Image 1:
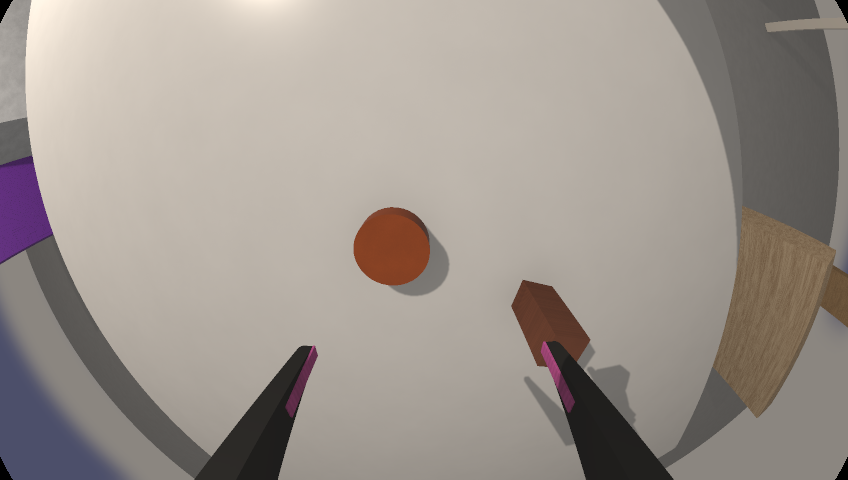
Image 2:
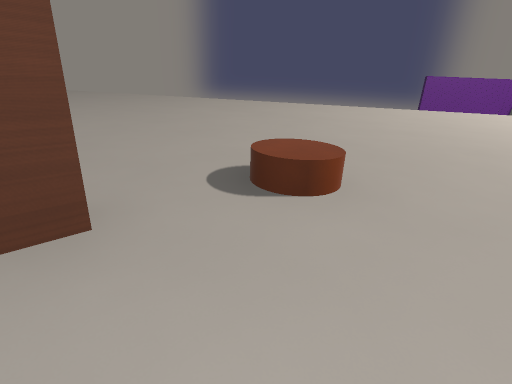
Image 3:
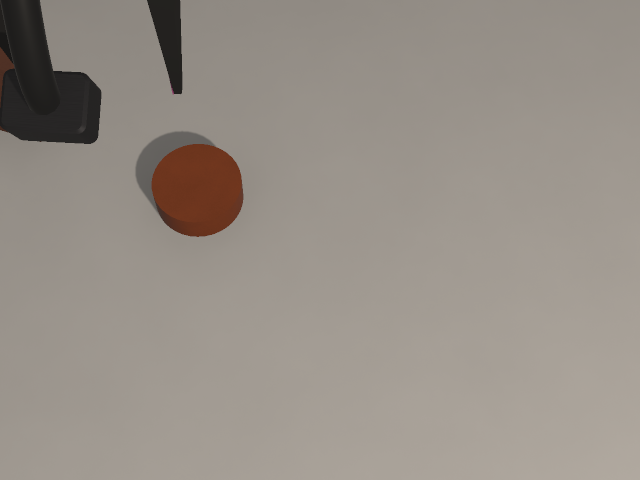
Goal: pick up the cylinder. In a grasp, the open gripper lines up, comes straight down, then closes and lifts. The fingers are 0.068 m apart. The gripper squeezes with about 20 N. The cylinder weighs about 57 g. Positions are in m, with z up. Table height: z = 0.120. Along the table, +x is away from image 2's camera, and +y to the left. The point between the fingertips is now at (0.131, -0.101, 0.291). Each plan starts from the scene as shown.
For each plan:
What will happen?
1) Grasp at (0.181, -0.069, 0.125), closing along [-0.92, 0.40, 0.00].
It slips out as the fingers close.
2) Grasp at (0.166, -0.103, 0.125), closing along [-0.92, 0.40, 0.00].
It's held firmly, and lifts cleanly.
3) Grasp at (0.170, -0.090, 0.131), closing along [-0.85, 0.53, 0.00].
It's held firmly, and lifts cleanly.
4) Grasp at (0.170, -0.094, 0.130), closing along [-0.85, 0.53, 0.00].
It's held firmly, and lifts cleanly.
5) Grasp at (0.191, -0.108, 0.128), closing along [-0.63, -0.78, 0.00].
It slips out as the fingers close.
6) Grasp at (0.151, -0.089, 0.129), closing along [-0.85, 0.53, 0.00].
A finger hits the cylinder on the way in.
